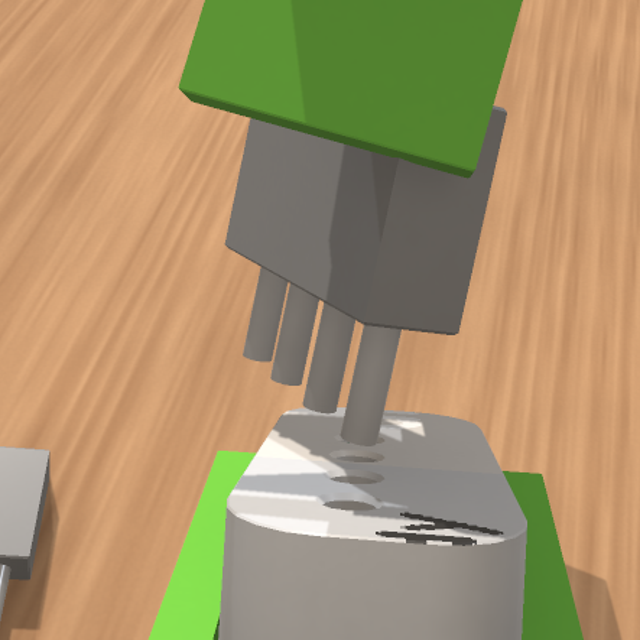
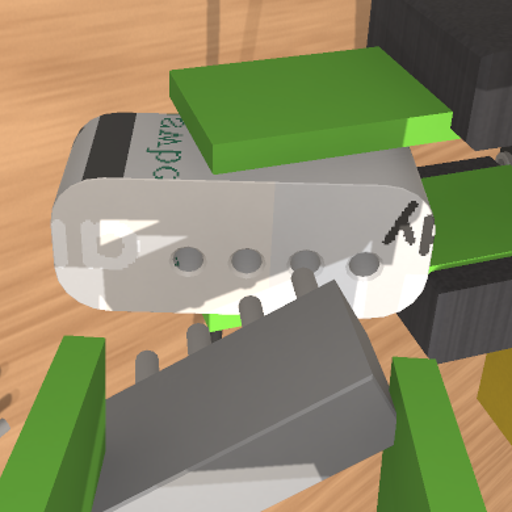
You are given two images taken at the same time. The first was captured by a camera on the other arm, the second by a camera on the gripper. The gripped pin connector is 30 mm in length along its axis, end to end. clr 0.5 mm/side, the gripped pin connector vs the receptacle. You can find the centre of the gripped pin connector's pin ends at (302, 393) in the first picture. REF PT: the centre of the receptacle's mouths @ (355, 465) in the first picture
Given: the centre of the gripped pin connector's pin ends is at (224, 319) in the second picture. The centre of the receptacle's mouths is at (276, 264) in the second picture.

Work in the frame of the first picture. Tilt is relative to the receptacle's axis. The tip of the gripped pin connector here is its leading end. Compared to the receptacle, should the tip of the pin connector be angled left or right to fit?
Right.
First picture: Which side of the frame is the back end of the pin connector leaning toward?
Right
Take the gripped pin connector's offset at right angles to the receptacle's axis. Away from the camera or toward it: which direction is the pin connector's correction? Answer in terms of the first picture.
Toward the camera.
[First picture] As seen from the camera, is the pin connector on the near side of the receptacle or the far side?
far
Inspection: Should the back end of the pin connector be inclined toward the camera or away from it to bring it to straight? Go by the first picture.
The back end should be inclined 6° away from the camera.
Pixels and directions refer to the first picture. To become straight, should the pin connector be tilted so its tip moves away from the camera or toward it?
It should be tilted so its tip moves toward the camera.
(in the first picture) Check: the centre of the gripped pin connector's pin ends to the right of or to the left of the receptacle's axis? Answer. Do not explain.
Left
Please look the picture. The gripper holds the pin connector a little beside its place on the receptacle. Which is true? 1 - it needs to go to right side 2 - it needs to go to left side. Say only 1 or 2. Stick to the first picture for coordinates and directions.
1
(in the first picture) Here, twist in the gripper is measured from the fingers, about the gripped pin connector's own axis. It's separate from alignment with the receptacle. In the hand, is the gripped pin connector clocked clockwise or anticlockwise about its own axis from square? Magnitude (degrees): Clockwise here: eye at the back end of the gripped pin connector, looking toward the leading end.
Anticlockwise, 31°
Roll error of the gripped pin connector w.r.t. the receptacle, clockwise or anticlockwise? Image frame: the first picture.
Anticlockwise
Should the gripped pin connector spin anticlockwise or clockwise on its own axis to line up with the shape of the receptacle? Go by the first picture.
Clockwise
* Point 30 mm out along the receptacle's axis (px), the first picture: (374, 128)
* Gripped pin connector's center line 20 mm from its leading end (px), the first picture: (344, 190)
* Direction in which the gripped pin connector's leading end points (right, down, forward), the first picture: [-0.21, 0.98, 0.06]
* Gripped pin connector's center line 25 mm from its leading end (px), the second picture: (244, 448)
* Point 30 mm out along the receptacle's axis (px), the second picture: (287, 441)
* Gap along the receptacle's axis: 5 mm
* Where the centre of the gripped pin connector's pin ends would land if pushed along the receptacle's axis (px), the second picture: (224, 295)
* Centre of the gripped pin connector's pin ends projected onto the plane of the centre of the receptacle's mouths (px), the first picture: (299, 445)
